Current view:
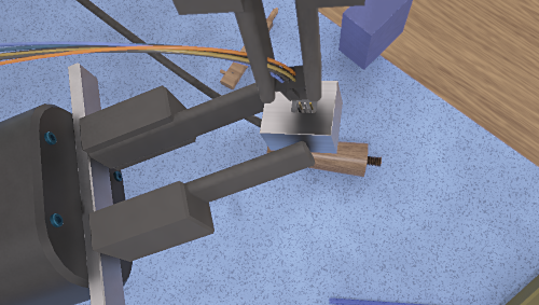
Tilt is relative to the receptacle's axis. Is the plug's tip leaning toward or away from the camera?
It's leaning away from the camera.
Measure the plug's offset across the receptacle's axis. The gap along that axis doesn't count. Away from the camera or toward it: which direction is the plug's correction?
Toward the camera.
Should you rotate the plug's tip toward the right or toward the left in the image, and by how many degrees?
Toward the left, 7°
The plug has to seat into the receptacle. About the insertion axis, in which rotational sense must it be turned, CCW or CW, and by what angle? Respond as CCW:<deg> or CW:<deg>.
CW:7
